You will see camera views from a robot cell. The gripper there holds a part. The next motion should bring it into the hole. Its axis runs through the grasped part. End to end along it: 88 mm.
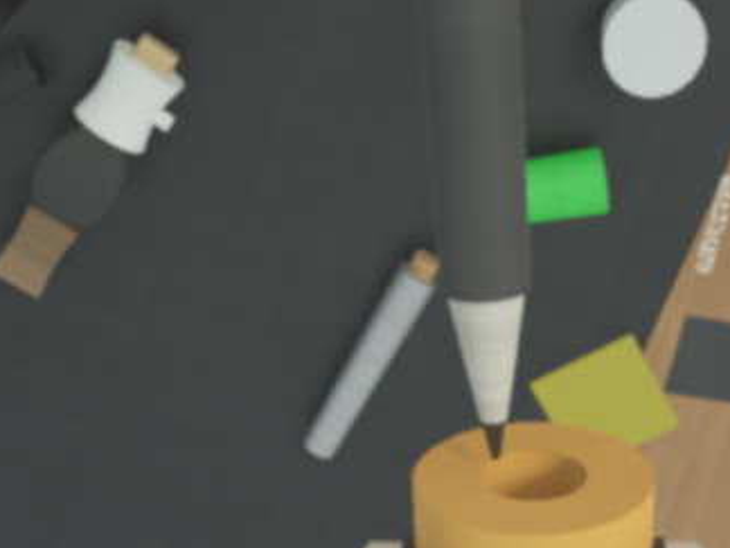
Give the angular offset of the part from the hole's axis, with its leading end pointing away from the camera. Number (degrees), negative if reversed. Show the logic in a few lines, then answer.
If it were straight, the part would be seen about 63° from end-on
It's seen about 65° from end-on
Its back end leans 65 - 63 = 2° further from the camera, so its leading end points nearer to the camera
=> -2

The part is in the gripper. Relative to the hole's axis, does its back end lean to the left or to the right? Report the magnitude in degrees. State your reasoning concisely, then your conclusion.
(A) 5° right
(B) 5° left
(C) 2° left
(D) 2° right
Leading end at (496, 458)
30 mm back along its center line: (478, 161)
If it were straight, that would be at (490, 163)
The difference has a component of 12.9 px to the left
At about 11.01 px/mm, that's 12.9 / 11.01 = 1.2 mm
Its back end leans asin(1.2 / 30) = 2° that way, so its leading end points to the right
=> C

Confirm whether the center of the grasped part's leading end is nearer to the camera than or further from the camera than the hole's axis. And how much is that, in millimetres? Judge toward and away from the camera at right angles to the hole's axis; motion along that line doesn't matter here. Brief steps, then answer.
Leading end at (496, 458), hole at (533, 474)
Gap along the axis ≈ 1.2 mm
Pushed straight in, it lands at (496, 469)
Its miss has a component of 5.6 px further from the camera
Scale that way ≈ 4.61 px/mm
Offset = 5.6 / 4.61 = 1.2 mm
=> further, 1.2 mm

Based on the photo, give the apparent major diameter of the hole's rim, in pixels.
107 px

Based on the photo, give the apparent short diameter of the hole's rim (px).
50 px

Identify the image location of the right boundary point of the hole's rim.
(587, 474)

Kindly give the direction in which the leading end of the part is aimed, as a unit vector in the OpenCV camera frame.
[0.04, 0.90, 0.43]

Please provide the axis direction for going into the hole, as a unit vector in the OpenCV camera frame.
[0.00, 0.89, 0.46]
